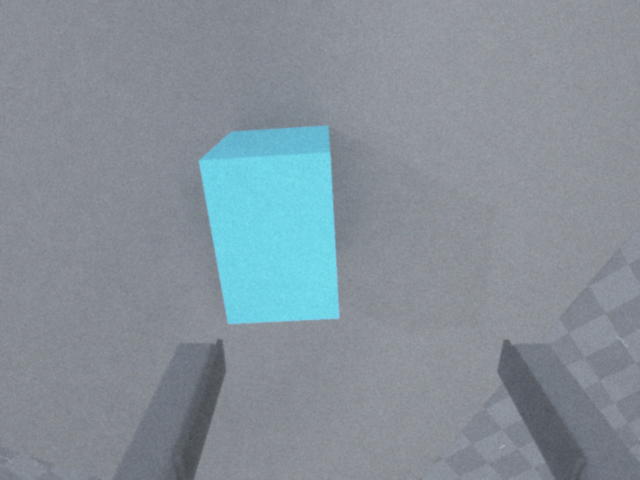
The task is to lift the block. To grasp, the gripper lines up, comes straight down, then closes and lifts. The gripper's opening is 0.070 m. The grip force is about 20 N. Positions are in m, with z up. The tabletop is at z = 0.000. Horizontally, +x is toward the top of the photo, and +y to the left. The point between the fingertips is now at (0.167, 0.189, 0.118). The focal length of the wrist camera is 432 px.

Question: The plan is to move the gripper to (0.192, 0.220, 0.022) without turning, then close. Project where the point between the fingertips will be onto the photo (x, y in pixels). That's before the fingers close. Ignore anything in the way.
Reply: (272, 164)

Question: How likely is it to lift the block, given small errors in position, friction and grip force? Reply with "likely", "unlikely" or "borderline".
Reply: likely
